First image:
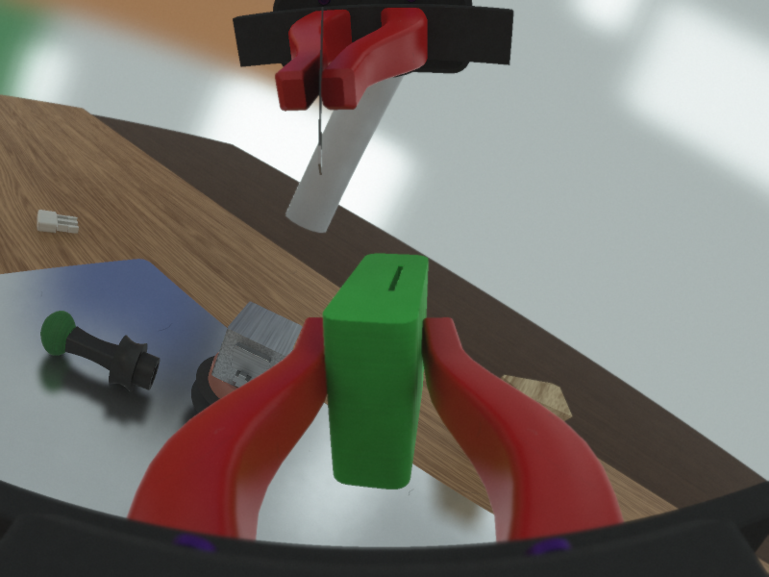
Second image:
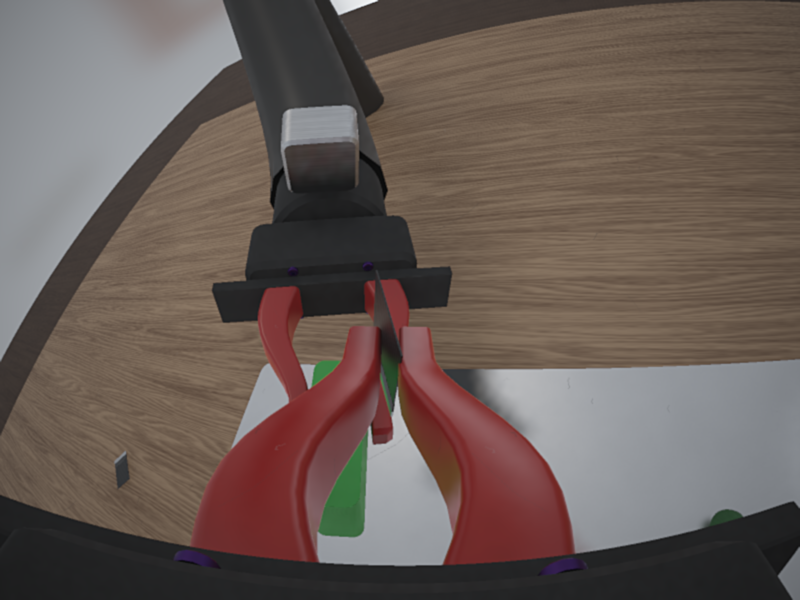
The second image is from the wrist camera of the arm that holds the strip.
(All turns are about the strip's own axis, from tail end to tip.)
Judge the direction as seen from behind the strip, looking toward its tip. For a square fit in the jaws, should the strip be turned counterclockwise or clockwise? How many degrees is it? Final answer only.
15 degrees clockwise
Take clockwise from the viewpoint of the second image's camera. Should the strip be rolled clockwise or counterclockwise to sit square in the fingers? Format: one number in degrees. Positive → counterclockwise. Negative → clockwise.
-15
